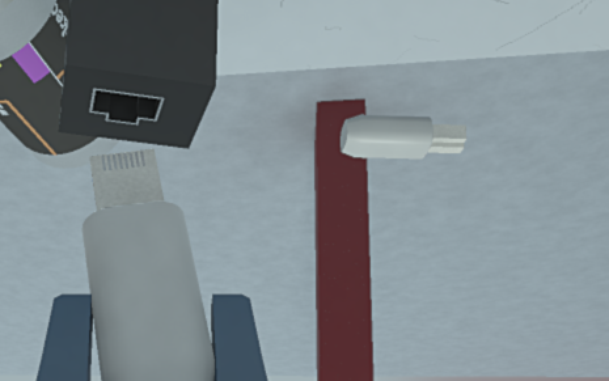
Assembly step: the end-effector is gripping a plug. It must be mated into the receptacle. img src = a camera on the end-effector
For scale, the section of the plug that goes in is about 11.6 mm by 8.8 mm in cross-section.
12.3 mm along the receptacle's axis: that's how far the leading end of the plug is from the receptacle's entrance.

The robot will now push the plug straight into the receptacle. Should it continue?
No. Swing the plug's tail end 10° left and 15° to the far side, pivoting on its tip. Twist it 10° clockwise, as seen from its tail end. Then guide it straight in.
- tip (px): (122, 164)
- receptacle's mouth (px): (126, 105)
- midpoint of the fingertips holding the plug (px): (151, 301)
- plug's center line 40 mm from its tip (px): (154, 354)
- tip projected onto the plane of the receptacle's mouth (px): (126, 104)
